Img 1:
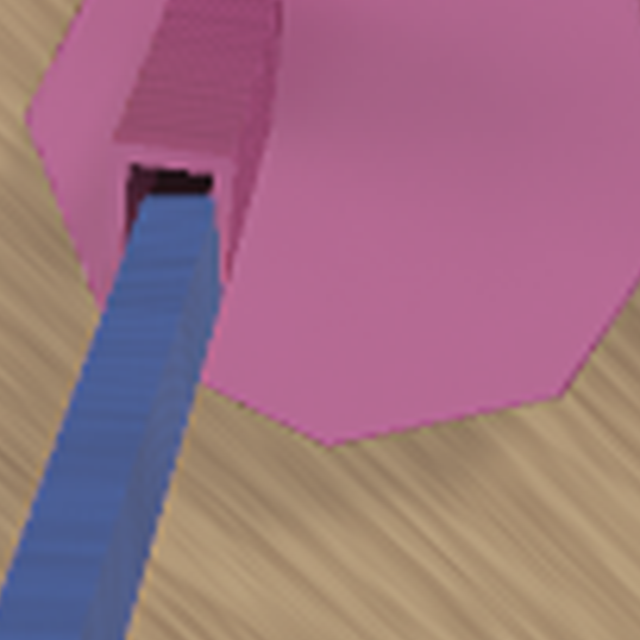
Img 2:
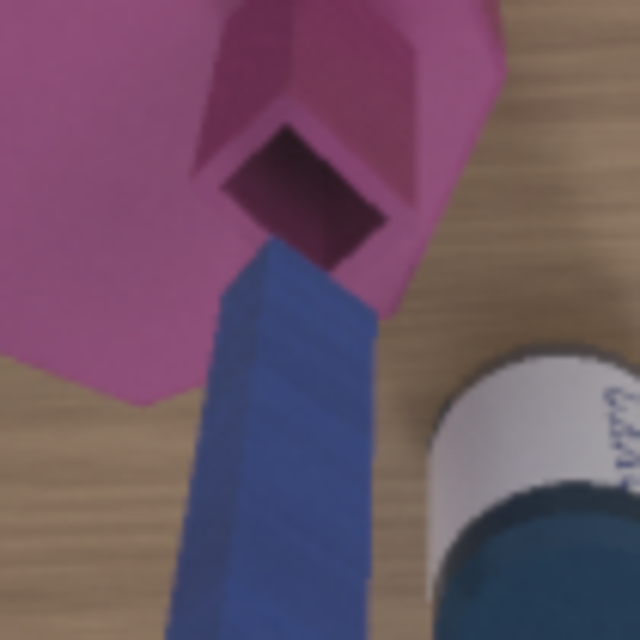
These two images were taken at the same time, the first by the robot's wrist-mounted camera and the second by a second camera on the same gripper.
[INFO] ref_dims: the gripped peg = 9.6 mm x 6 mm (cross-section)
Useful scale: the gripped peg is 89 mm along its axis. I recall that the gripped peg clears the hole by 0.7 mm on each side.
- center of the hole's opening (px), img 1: [166, 224]
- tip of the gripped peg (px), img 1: [184, 248]
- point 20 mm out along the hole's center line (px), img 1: [129, 335]
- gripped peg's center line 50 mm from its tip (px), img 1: [75, 583]
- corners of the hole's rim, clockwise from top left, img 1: [128, 162], [213, 174], [203, 285], [120, 274]
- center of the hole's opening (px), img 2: [303, 203]
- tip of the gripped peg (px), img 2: [299, 300]
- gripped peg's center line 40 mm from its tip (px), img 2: [270, 603]
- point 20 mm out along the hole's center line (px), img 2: [292, 320]
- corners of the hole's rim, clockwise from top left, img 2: [217, 186], [286, 122], [389, 220], [320, 282]
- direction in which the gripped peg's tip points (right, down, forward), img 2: [0.01, -0.36, 0.93]
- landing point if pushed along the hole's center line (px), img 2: [304, 249]
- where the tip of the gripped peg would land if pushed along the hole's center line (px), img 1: [199, 201]
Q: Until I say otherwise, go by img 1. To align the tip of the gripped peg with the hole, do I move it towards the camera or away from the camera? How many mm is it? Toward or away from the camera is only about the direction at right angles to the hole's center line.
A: away, 3 mm
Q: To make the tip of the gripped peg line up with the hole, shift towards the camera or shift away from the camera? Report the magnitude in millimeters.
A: away, 3 mm
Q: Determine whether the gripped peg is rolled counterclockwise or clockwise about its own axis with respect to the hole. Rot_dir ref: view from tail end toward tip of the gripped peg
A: counterclockwise
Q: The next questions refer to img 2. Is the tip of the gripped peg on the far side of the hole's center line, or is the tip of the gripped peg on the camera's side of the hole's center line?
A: far side
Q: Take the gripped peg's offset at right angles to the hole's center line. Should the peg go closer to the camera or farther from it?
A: Closer
